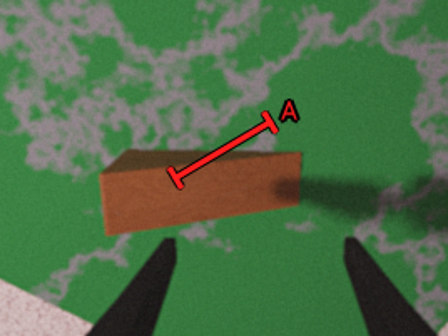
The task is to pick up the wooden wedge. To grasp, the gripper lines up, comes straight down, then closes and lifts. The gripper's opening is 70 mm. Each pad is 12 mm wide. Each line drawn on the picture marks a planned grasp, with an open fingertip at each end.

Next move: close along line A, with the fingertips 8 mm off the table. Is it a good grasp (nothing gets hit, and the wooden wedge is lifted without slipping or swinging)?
No
